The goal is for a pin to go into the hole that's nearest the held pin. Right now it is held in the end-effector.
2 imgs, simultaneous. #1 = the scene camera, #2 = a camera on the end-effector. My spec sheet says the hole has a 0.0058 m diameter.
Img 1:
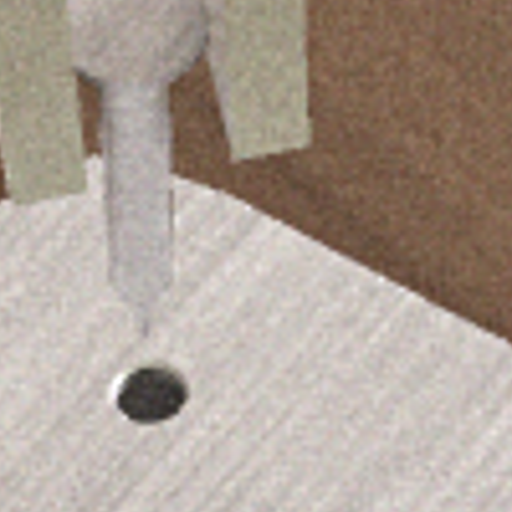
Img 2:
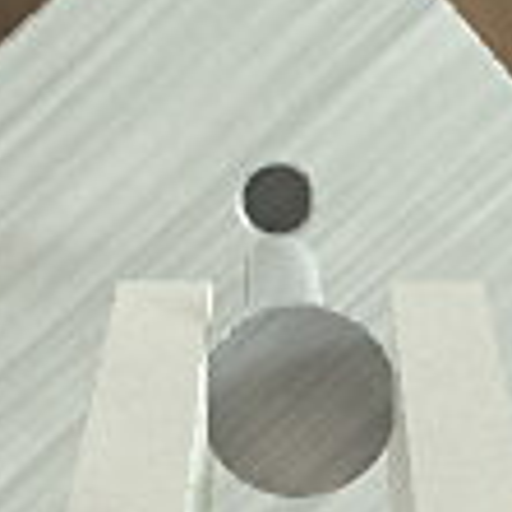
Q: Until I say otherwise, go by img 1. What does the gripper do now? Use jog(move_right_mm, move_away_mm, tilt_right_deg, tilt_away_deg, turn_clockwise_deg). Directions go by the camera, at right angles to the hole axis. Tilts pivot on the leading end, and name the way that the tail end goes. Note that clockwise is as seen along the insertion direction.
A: jog(-0.1, 1.9, -3, 4, 0)
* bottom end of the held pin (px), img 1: (143, 331)
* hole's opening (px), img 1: (149, 392)
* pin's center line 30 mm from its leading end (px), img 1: (134, 102)
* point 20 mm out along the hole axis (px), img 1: (130, 235)
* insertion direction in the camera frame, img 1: [0.05, 0.67, 0.74]
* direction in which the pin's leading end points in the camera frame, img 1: [-0.01, 0.62, 0.78]
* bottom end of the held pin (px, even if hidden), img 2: (275, 244)
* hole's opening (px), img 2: (276, 201)
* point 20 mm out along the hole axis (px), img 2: (275, 240)
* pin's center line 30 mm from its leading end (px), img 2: (291, 355)
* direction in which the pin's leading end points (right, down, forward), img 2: [-0.05, -0.30, 0.95]
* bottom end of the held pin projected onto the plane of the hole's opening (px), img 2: (276, 224)
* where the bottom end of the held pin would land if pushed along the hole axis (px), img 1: (153, 410)
